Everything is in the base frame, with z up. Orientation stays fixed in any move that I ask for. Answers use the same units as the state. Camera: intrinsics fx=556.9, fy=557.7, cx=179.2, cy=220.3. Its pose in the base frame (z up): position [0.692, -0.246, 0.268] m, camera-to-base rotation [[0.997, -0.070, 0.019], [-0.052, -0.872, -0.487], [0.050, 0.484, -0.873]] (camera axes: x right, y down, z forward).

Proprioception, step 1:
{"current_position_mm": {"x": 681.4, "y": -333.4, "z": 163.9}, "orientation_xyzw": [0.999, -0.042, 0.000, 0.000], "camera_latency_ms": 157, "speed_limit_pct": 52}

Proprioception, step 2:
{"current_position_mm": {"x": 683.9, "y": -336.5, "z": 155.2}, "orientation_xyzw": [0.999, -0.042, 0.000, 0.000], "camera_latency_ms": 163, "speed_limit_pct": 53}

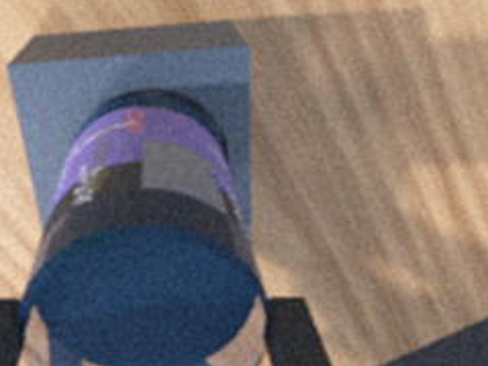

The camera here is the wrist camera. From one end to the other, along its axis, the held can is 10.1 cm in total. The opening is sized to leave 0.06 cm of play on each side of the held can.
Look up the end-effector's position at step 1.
{"x": 681.4, "y": -333.4, "z": 163.9}

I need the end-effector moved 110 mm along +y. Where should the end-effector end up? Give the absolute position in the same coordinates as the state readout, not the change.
{"x": 683.9, "y": -226.5, "z": 155.2}

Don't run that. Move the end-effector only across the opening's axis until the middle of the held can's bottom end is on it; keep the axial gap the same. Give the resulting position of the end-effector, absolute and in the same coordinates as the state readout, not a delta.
{"x": 686.4, "y": -337.0, "z": 155.2}
